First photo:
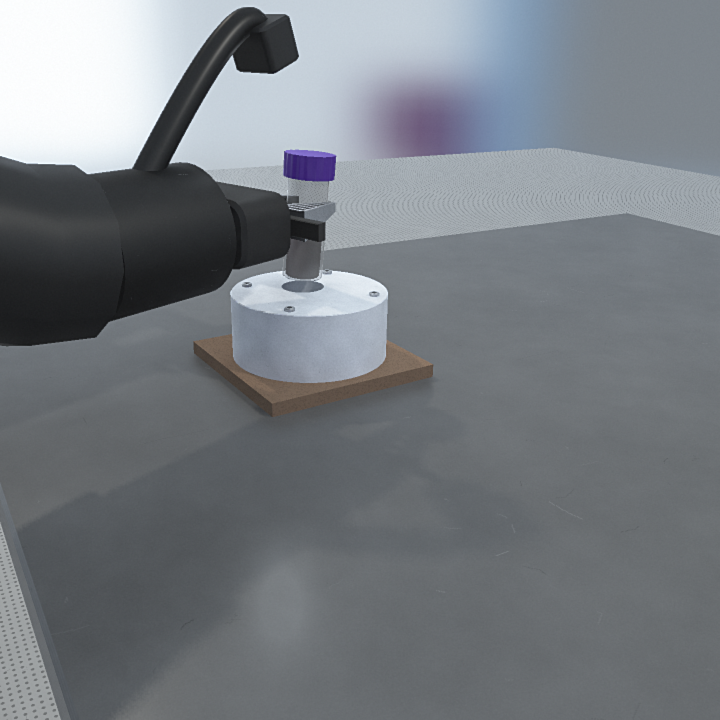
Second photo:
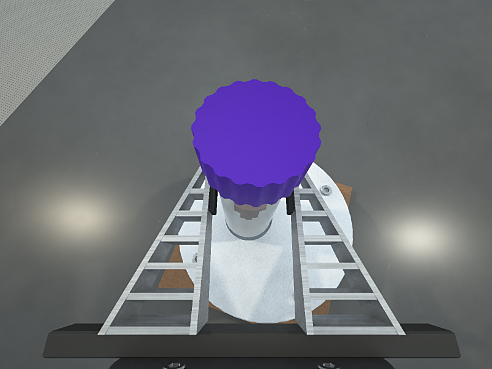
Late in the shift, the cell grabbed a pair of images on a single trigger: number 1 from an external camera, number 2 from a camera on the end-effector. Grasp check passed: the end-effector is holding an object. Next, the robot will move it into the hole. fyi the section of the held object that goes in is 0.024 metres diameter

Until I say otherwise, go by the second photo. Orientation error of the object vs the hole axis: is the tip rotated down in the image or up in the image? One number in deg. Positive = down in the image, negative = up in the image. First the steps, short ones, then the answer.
Tip at (248, 214)
50 mm back along its center line: (252, 171)
If it were straight, that would be at (245, 180)
The difference has a component of 8.7 px up in the image
At about 2.89 px/mm, that's 8.7 / 2.89 = 3.0 mm
Its tail end leans asin(3.0 / 50) = 3° that way, so its tip points down in the image
Final answer: 3
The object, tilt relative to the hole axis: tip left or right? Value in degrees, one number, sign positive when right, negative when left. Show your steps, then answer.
Tip at (248, 214)
50 mm back along its center line: (252, 171)
If it were straight, that would be at (245, 180)
The difference has a component of 6.5 px right
At about 3.11 px/mm, that's 6.5 / 3.11 = 2.1 mm
Its tail end leans asin(2.1 / 50) = 2° that way, so its tip points left
Final answer: -2
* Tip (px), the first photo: (302, 276)
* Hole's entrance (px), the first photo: (302, 286)
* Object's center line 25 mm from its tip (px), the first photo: (304, 236)
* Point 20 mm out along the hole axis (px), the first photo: (302, 254)
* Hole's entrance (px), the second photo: (248, 216)
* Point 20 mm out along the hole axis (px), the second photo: (248, 207)
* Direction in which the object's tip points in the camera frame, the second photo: [-0.04, 0.41, 0.91]
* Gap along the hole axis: 6.1 mm
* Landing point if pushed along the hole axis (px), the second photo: (248, 216)
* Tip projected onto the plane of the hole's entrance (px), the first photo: (302, 286)
